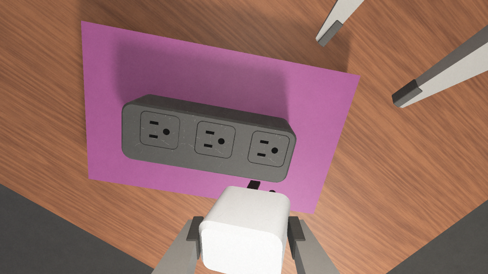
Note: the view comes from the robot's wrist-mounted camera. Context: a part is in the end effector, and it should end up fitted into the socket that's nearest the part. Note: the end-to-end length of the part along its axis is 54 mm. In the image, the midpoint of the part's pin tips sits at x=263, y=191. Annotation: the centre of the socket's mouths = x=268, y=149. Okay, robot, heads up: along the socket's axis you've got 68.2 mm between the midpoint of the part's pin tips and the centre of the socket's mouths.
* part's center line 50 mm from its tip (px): x=240, y=249
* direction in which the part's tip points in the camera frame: [0.28, -0.32, 0.91]
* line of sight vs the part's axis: 33 degrees
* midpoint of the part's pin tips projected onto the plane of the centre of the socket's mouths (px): x=258, y=150

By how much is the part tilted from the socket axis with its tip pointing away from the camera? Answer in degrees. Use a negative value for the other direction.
4

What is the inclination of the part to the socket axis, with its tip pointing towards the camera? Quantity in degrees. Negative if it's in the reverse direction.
-4

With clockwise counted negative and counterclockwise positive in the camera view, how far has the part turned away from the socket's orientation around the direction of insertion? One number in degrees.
+10°

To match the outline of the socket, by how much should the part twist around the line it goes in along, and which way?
Clockwise, 10°.
